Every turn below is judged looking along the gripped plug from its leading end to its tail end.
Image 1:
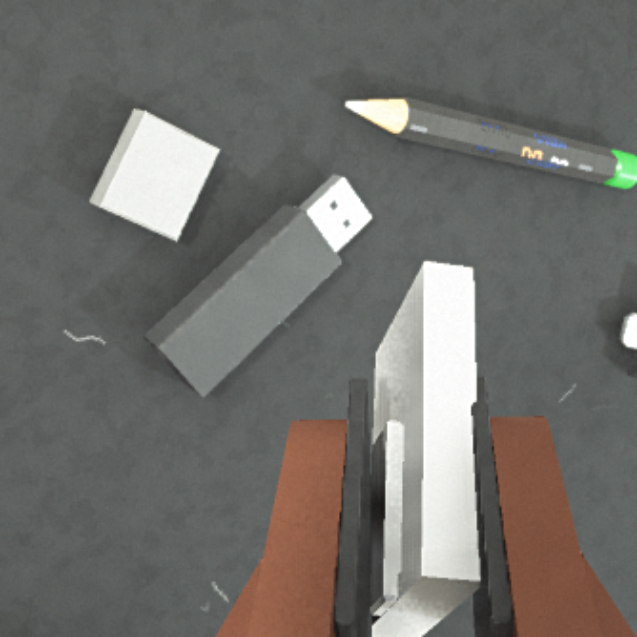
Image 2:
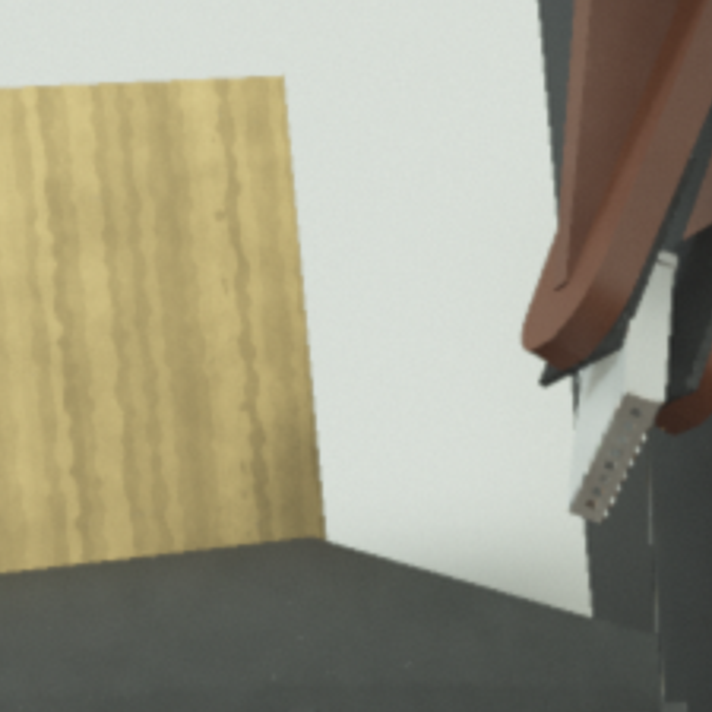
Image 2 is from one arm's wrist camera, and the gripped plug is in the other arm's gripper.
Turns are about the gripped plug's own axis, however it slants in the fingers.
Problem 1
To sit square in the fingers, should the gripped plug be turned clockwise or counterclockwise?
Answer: clockwise
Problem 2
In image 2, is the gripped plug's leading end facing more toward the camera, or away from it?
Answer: toward
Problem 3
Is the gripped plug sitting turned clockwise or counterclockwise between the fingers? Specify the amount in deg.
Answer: counterclockwise, 15 degrees
